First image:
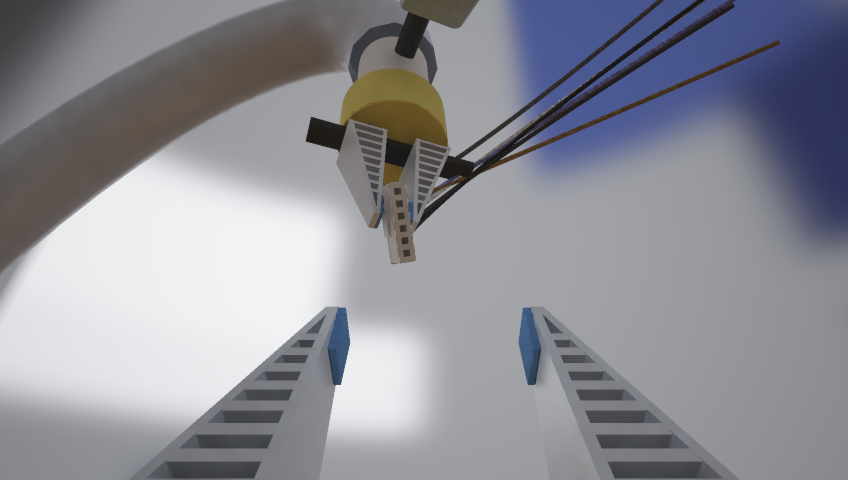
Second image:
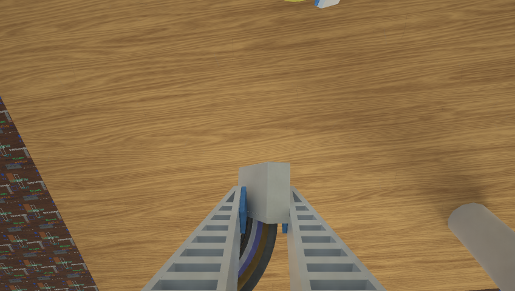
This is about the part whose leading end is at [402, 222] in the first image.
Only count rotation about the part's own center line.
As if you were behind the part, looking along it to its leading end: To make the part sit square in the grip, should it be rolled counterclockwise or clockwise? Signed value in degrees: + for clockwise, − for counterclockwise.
-20

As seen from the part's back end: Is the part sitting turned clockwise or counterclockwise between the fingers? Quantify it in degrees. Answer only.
clockwise, 20 degrees

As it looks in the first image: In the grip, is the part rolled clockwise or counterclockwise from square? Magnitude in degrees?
counterclockwise, 20 degrees
